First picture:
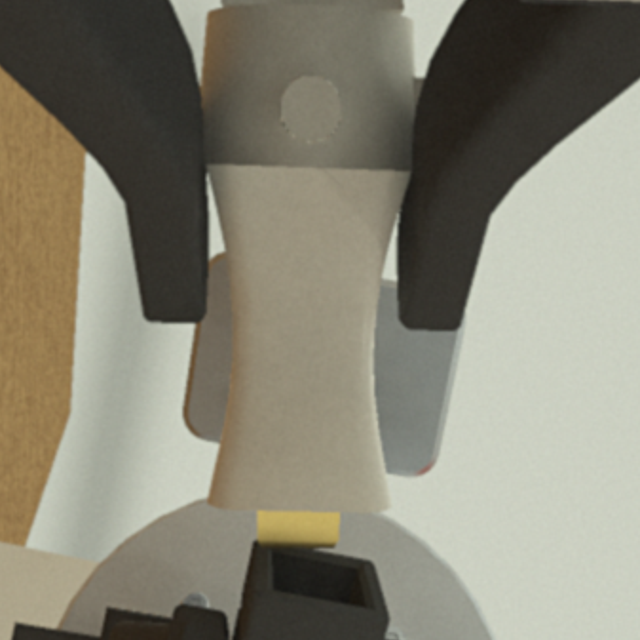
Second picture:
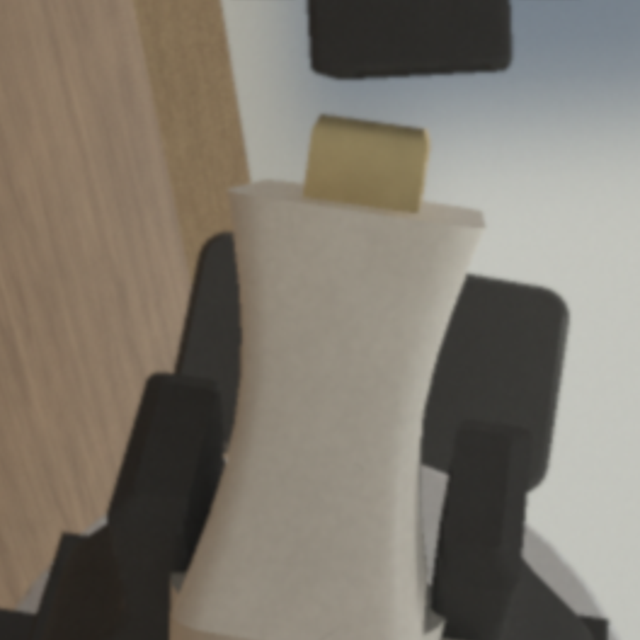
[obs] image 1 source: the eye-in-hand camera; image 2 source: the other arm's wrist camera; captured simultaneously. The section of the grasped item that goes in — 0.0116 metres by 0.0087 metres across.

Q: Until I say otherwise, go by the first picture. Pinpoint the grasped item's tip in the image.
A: (297, 532)
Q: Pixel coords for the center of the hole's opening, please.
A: (318, 574)
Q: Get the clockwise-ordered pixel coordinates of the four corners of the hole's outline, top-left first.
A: (272, 546), (358, 563), (369, 606), (274, 588)
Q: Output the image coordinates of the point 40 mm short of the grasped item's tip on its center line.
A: (306, 147)
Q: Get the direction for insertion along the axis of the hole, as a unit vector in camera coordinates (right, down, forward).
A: [-0.22, 0.92, 0.33]
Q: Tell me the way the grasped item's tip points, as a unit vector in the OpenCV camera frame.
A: [-0.03, 0.94, 0.34]
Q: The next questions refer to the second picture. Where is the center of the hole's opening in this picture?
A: (416, 72)
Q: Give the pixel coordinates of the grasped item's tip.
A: (376, 121)
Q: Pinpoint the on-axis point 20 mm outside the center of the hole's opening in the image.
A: (428, 322)
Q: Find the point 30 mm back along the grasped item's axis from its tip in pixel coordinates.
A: (323, 492)
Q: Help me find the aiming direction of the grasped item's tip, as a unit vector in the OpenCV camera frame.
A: [0.14, -0.98, -0.11]
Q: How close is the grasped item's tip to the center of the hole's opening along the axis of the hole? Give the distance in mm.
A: 3.7 mm
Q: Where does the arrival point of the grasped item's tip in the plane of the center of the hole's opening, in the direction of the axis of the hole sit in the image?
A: (374, 73)
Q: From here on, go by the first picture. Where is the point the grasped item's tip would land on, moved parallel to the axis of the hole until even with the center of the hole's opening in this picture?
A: (289, 563)
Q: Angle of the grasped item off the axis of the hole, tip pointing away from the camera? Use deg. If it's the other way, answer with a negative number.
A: 1
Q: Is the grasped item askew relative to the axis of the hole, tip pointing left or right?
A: right
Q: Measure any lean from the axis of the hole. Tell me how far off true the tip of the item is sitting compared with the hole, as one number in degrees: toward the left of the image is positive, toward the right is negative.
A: -11°
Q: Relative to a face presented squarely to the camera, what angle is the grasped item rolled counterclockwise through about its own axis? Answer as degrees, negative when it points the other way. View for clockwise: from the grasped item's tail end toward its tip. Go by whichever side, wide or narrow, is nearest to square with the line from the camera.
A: 1
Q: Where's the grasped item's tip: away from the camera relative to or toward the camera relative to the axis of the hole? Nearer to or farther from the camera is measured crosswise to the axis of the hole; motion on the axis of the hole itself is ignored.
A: away
